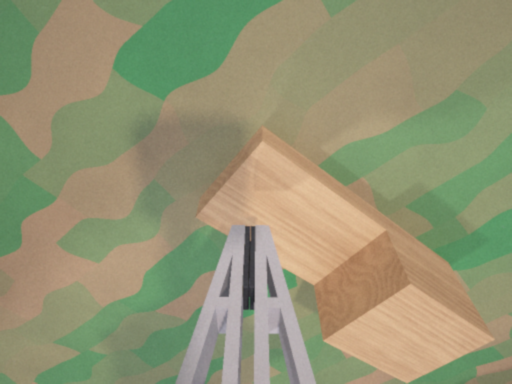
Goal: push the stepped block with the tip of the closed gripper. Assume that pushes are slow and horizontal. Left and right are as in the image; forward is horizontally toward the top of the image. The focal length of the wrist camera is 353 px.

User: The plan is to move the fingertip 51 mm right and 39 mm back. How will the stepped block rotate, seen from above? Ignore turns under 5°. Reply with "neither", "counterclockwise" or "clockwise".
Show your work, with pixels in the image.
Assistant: The push goes from [250, 236] to [383, 314].
In the image, it goes mostly right.
The center of mass is at [364, 274]. Projected to the push's height, it's at [376, 310].
The push's line passes through the center of mass.
Pushing right, through the center of mass, slides it with almost no turn.
Answer: neither

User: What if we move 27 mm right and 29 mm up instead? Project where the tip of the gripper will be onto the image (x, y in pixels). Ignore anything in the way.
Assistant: [355, 312]

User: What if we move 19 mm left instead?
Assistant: [191, 236]

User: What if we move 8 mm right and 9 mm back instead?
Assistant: [273, 258]

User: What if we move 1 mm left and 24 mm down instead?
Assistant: [249, 193]
